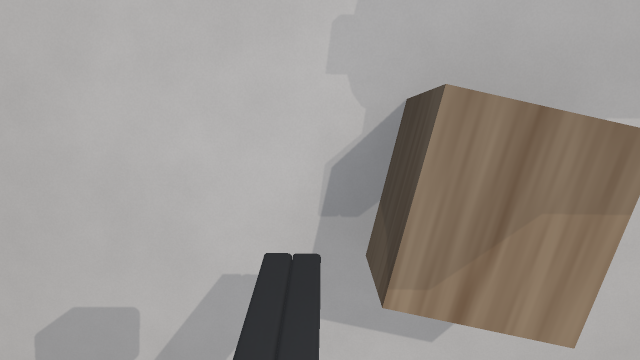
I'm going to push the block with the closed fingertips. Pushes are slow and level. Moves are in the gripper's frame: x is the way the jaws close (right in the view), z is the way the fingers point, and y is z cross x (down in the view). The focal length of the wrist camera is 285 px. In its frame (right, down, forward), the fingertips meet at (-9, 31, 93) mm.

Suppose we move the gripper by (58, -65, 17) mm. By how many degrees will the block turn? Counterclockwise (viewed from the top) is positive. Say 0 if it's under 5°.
-24
